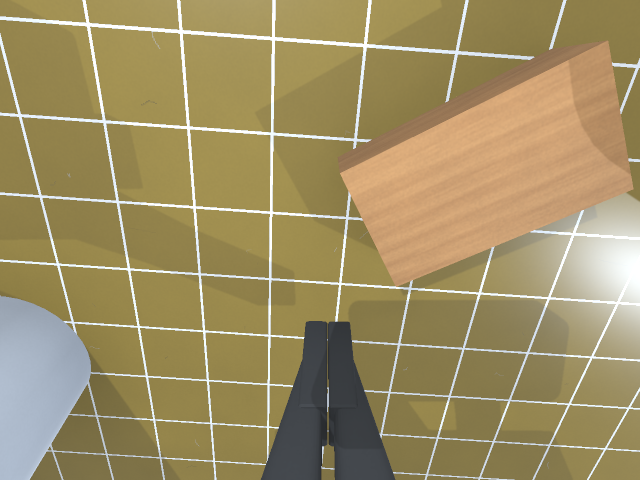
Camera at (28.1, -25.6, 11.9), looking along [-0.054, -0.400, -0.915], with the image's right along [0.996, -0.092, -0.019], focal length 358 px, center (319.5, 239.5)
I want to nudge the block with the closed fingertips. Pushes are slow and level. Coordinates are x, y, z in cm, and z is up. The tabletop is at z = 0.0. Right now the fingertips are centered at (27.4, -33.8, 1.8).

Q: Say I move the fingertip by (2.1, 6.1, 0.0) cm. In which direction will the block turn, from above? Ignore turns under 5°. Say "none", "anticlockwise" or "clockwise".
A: clockwise

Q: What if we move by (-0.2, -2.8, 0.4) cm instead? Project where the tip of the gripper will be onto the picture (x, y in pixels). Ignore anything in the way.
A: (327, 406)
